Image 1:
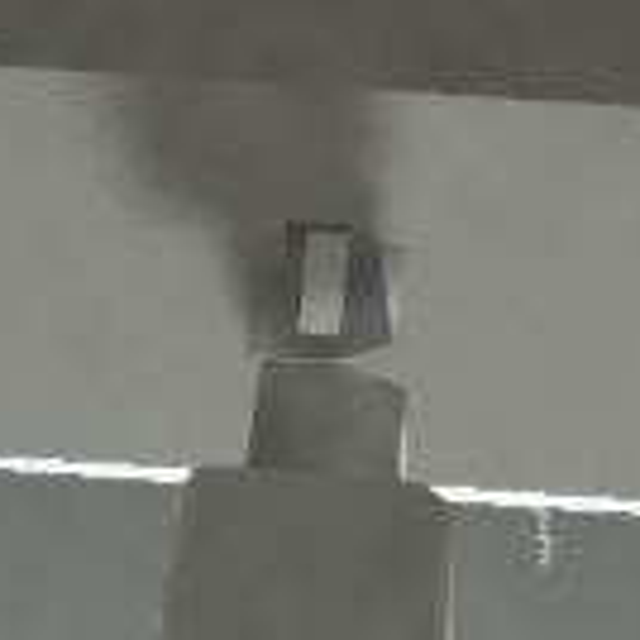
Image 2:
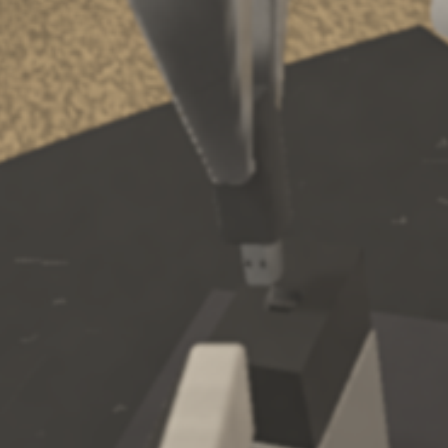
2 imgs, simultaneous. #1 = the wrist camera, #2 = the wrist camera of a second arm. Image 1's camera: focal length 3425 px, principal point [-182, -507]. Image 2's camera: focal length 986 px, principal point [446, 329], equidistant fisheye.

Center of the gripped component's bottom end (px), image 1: [333, 424]
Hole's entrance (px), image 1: [325, 292]
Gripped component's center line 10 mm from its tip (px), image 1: [319, 552]
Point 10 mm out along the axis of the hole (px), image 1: [339, 407]
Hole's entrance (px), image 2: [282, 300]
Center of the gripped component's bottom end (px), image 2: [263, 277]
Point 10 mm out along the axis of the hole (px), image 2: [275, 267]
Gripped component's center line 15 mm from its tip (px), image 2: [255, 219]
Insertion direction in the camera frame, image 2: [0.03, 0.74, 0.68]
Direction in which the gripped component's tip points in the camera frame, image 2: [0.03, 0.83, 0.56]
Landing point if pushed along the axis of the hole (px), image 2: [268, 299]
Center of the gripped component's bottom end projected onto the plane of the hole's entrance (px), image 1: [324, 346]
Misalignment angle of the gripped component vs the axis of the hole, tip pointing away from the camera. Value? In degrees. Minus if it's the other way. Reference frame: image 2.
-8
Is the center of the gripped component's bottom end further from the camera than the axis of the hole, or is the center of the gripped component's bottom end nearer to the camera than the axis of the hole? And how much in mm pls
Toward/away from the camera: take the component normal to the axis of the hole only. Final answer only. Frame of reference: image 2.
1 mm further
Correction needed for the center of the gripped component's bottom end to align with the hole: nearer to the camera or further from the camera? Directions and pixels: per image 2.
Nearer
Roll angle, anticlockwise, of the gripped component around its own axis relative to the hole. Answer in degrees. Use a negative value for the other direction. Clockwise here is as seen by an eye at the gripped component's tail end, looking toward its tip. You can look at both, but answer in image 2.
5
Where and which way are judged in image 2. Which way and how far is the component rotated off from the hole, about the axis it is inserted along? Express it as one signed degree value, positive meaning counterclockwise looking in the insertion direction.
+5°
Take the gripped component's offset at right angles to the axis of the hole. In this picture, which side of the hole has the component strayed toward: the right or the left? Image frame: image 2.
It has strayed toward the left.
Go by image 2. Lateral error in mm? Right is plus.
-3 mm
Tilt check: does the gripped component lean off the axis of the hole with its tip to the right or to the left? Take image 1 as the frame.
Right
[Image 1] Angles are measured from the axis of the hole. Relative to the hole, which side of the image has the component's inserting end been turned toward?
Right
